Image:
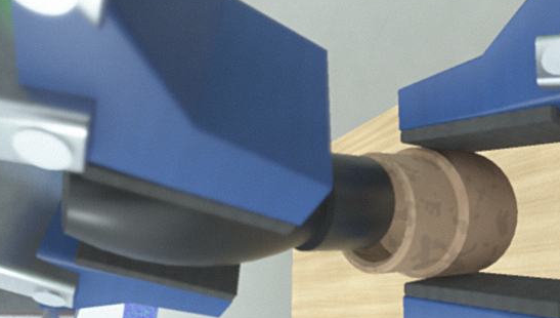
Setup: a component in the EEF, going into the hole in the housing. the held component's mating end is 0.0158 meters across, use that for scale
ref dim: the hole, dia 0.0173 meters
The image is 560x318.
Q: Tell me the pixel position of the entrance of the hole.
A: (366, 212)
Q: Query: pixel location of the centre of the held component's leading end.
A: (361, 203)
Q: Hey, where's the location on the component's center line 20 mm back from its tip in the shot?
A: (258, 199)
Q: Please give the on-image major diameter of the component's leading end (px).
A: 89
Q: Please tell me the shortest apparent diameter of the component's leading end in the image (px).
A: 62
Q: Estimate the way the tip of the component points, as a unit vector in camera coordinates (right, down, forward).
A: [0.87, 0.03, 0.48]
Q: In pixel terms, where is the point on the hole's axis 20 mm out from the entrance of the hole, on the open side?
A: (265, 214)
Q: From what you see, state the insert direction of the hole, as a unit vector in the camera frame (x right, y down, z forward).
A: [0.89, 0.01, 0.45]
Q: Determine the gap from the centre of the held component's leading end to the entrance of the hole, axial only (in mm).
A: 2.6
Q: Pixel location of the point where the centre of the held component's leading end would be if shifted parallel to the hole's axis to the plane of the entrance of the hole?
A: (373, 203)
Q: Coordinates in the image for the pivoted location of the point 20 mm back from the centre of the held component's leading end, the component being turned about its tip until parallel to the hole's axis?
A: (255, 202)
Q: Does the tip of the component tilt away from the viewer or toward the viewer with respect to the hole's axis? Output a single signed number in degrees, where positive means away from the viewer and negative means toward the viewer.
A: 2.3
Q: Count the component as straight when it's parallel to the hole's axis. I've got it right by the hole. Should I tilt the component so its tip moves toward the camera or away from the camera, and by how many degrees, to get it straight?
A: Tip toward the camera, 2.3°
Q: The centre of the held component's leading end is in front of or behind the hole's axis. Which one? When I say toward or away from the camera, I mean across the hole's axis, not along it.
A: in front
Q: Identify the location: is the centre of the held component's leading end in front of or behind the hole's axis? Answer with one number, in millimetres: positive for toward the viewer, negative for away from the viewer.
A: 1.8
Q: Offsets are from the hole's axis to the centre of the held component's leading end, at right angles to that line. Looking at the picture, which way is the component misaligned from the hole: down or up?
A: Up
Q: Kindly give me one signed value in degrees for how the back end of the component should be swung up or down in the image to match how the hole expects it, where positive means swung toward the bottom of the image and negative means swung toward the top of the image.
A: +1.5°
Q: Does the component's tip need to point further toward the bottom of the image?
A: No
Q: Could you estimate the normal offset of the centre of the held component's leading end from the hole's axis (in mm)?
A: 2.5
